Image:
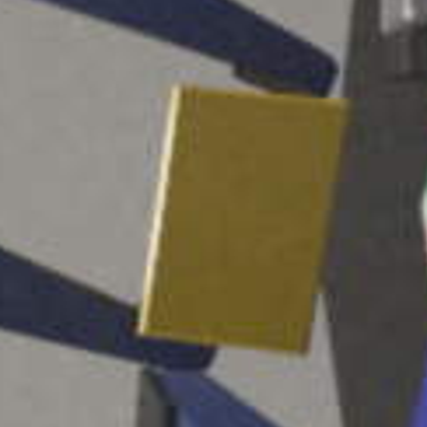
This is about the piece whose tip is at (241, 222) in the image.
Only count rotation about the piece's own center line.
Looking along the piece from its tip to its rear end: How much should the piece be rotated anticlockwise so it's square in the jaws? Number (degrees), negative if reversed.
-14
